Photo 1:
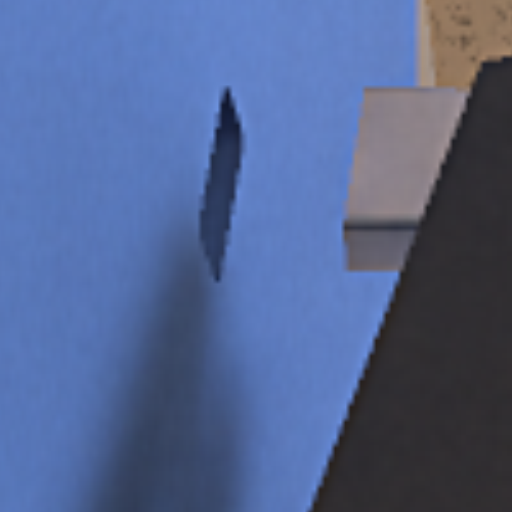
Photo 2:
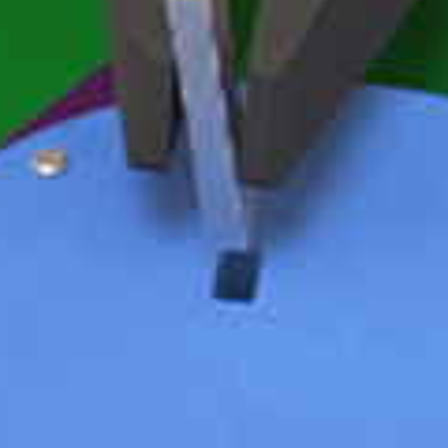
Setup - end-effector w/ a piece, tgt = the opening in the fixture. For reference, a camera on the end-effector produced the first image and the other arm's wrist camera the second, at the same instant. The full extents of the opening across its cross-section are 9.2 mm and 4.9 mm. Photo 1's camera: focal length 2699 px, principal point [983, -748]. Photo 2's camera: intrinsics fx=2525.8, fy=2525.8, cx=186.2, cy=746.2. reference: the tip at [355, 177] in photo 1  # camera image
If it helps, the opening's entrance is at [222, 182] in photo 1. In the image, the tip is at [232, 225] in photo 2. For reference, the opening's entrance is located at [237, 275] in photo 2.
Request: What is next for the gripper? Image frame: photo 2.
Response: Swing the piece's back end 9° right and 2° to the near side, pivoting on its tip. Move the piece 0.8 mm right. Then push it straight in.
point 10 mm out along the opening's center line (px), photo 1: [417, 161]
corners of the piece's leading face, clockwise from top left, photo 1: [365, 81], [367, 135], [345, 277], [343, 223]
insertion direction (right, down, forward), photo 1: [-0.99, 0.10, -0.03]
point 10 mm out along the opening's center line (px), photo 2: [240, 201]
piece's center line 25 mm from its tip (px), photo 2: [200, 21]
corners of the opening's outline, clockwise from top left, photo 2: [221, 246], [264, 251], [253, 304], [209, 299]
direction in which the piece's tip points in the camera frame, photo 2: [0.14, 0.67, 0.73]
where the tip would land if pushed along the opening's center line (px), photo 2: [230, 274]
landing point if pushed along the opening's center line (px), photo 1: [225, 191]
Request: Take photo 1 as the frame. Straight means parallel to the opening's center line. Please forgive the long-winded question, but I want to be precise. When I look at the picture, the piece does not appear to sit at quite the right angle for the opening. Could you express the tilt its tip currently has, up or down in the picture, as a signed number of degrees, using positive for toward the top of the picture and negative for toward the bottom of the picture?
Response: +7°
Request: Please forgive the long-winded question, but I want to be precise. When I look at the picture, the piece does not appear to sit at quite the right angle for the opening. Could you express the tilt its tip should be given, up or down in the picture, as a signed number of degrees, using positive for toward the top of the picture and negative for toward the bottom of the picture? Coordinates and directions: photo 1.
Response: -7°
